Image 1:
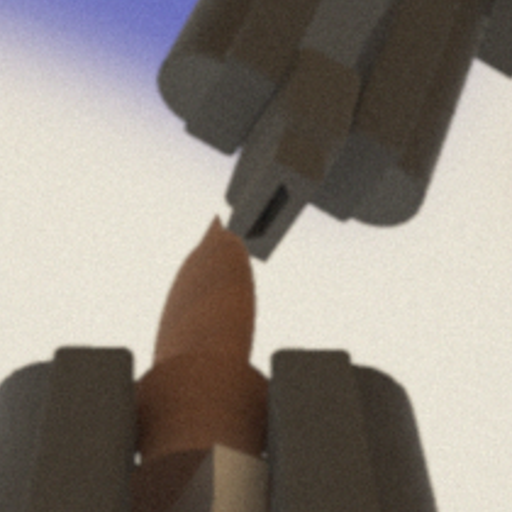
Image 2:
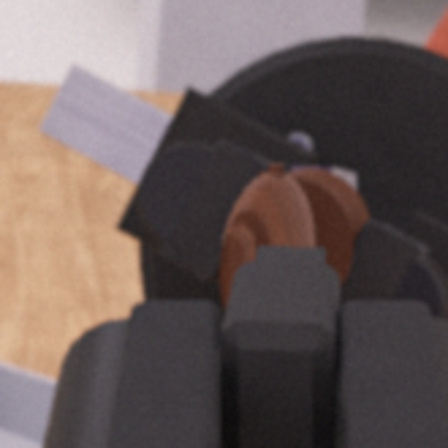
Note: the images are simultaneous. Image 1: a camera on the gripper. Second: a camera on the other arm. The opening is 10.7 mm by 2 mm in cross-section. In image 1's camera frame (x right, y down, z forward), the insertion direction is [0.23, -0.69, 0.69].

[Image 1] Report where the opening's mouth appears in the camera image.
(269, 214)
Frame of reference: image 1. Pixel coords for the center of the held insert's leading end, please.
(203, 247)
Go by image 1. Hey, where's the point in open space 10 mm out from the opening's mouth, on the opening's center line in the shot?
(252, 267)
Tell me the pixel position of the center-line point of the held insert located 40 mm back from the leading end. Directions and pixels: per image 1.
(200, 486)
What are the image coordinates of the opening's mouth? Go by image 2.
(290, 321)
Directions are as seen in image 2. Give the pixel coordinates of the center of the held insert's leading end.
(234, 280)
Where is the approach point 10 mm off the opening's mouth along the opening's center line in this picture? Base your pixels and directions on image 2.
(295, 284)
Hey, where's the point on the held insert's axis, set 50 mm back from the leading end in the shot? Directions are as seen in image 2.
(319, 225)
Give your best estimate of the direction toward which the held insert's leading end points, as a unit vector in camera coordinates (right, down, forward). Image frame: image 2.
[-0.20, 0.20, -0.96]
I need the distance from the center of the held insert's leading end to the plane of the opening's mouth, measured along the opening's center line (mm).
10.8 mm
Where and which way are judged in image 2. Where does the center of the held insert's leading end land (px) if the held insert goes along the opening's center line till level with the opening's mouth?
(225, 319)
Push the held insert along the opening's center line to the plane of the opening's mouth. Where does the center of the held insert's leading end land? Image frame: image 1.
(223, 190)
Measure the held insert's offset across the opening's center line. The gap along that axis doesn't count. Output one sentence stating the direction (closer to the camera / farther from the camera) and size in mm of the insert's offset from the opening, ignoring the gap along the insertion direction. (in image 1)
The insert is 1.3 mm closer to the camera.
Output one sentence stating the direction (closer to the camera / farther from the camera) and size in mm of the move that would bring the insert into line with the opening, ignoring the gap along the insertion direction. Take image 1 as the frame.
Move it 1.3 mm farther from the camera.
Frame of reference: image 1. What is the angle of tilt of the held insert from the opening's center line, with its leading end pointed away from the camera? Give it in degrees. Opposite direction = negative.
10
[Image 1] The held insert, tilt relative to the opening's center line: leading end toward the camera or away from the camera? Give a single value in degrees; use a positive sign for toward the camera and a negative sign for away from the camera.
-10
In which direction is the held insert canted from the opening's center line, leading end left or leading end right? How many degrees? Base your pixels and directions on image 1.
left, 11°
